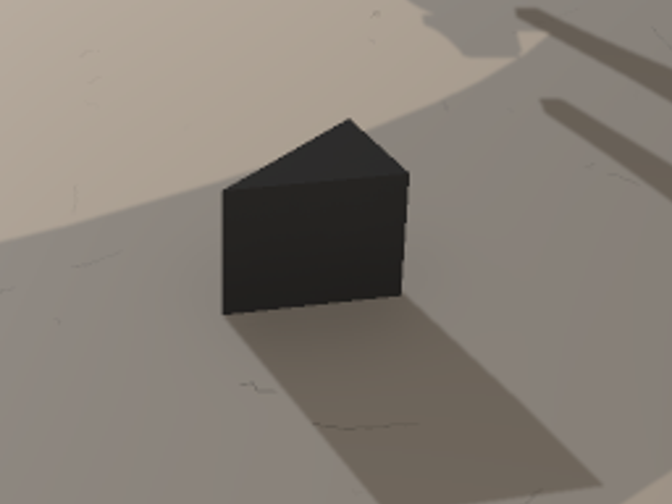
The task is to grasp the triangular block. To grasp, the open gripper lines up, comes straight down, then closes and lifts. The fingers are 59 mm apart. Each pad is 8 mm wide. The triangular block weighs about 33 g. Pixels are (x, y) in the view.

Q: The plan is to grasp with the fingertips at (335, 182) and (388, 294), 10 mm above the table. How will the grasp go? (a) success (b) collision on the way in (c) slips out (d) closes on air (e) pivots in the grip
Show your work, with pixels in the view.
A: Way in: clear.
The fingers overlap it by 34 mm from their tips.
Width at the pads: 31 mm
Once gripped, the pads press on it head-on.
Weight: about 33 g
Center of mass: (325, 222), 15 mm horizontally from the middle of where it's gripped
The pads can hold that.
Answer: a
